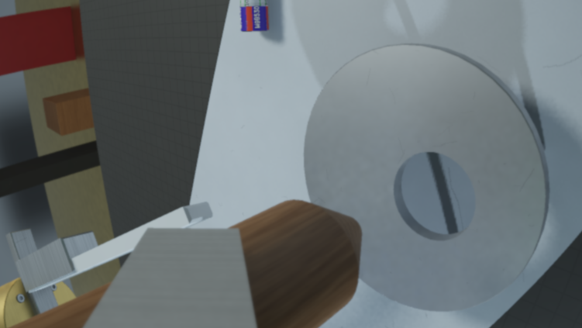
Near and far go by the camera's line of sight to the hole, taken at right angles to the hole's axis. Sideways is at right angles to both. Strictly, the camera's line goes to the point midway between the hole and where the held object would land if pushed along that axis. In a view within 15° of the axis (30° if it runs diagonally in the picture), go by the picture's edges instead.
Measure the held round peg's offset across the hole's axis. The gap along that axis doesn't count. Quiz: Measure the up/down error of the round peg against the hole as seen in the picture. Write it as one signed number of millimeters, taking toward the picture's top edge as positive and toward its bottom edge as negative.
+6.3 mm
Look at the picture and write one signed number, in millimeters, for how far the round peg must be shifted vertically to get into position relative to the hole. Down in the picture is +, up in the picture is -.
+6.3 mm
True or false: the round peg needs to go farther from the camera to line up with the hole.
False
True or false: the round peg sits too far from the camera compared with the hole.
True
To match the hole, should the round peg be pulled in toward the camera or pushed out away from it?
Pulled in
